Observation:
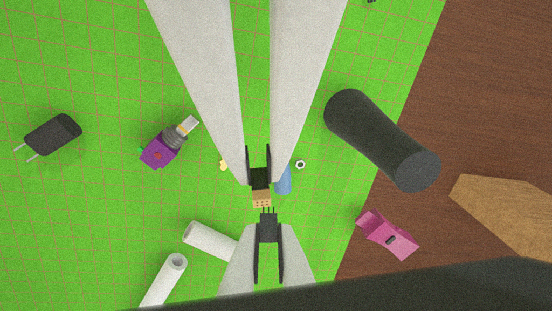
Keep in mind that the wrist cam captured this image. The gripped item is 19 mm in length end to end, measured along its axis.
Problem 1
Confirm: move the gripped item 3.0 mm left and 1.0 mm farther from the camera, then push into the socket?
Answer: No. Tilt the gripped item's tail end 6° right and 12° farther from the camera, pivoting on its tip. Then make that move, and push it straight in.
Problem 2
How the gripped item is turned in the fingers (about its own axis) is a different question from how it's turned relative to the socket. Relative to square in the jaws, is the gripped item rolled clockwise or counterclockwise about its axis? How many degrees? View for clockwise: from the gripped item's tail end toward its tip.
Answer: Unclear from this view: probably between 27° clockwise and 9° counterclockwise. A closer look or another angle would help.
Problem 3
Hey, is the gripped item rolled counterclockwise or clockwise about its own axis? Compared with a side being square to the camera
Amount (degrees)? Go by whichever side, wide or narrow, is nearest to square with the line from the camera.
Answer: Can't tell exactly from this view: probably between 31° clockwise and 5° counterclockwise. I'd look again from closer, or from another side.
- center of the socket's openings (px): (262, 203)
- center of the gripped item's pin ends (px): (268, 208)
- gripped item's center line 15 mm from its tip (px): (268, 231)
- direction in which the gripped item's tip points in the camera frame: [-0.02, -0.53, 0.85]
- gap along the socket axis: 4.5 mm
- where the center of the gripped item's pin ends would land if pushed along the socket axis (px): (267, 201)
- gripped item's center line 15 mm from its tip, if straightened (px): (272, 235)
